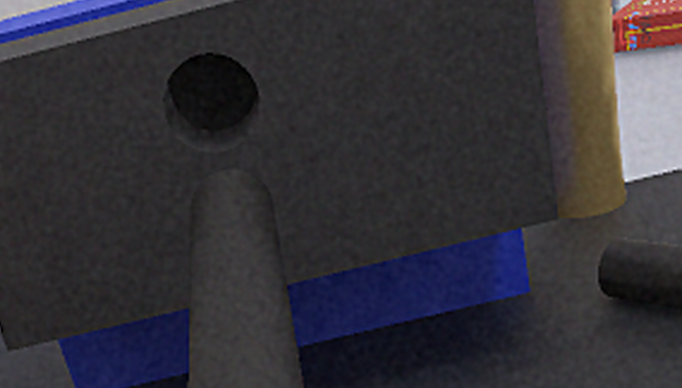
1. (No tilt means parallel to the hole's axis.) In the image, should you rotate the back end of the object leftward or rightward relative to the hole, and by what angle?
Leftward, 2°

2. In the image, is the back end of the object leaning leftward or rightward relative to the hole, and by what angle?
Rightward, 2°

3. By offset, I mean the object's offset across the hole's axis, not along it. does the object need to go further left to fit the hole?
yes

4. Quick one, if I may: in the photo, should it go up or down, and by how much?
Up, 10.1 mm

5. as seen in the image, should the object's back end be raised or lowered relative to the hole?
it should be raised.

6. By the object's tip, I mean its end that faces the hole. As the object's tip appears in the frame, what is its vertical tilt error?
Tip tilted up
